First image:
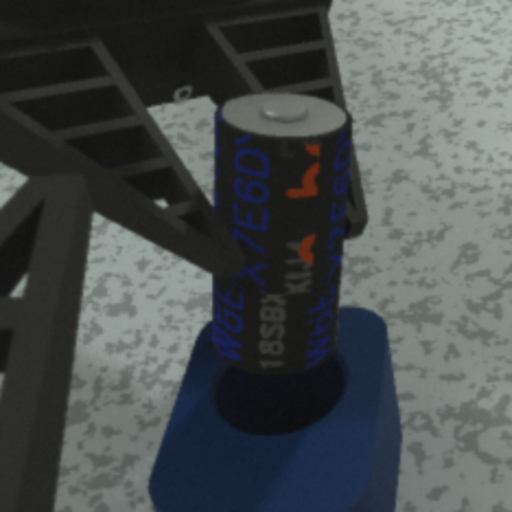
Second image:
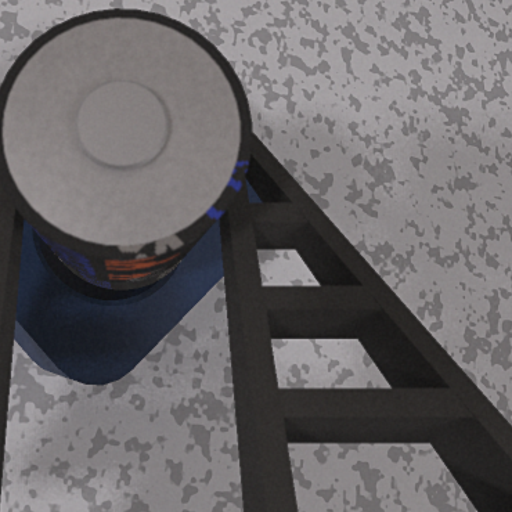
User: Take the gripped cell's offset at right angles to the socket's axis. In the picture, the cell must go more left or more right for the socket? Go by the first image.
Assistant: More left
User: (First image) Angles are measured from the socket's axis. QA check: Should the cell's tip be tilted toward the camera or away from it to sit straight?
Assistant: The tip should be tilted 8° away from the camera.
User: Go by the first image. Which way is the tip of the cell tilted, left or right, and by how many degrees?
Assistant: Left, 13 degrees
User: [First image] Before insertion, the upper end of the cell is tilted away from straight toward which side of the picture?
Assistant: Right
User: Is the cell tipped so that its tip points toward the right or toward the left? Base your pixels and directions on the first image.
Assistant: Its tip points toward the left.
